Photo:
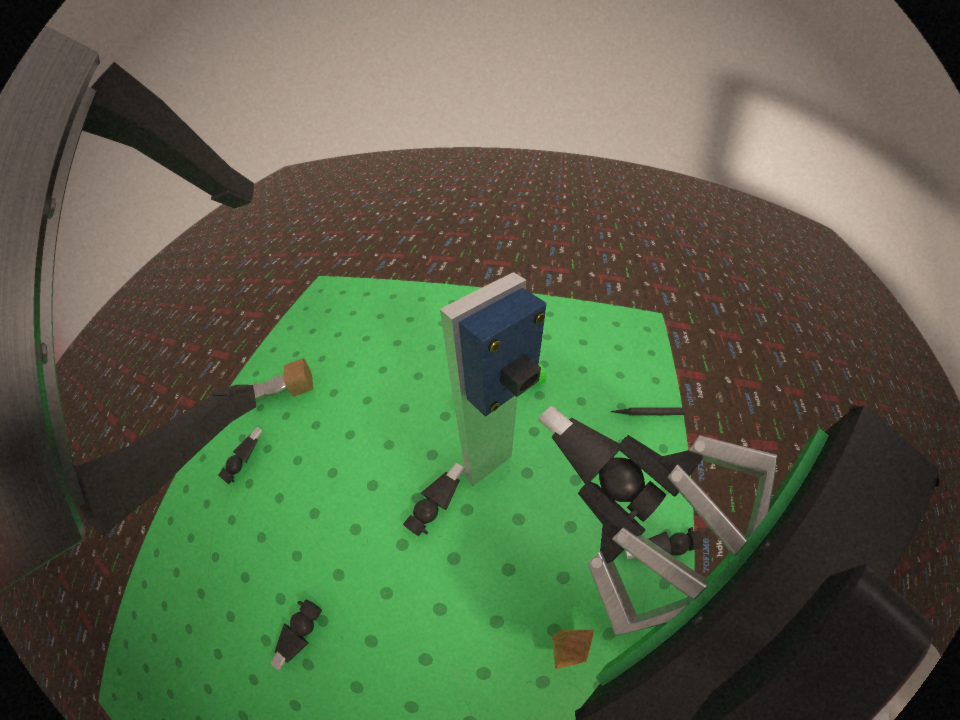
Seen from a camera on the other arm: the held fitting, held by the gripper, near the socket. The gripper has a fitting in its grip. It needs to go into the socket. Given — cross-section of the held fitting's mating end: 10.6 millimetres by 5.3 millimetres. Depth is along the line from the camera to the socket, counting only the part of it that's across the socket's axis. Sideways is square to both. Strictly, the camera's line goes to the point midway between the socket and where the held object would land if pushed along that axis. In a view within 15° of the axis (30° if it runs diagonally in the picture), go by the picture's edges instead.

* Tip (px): (545, 413)
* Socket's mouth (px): (529, 382)
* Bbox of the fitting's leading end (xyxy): [538, 405, 552, 420]
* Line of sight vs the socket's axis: 66°
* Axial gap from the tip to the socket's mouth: 11.2 mm
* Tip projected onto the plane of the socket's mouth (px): (529, 399)
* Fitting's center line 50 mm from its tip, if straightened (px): (623, 481)
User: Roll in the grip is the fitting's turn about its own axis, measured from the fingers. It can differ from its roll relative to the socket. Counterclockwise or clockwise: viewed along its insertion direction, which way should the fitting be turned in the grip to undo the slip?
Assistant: It should be turned counterclockwise in the grip.
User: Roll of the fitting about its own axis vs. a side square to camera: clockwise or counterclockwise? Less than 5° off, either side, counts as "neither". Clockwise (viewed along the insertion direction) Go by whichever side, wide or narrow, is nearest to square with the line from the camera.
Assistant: Clockwise
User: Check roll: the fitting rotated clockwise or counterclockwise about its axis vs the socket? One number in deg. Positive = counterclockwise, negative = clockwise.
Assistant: 6
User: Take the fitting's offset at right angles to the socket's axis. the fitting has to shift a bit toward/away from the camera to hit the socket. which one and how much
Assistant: toward, 13.3 mm
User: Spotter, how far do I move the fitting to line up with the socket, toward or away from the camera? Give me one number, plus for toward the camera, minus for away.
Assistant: +13.3 mm
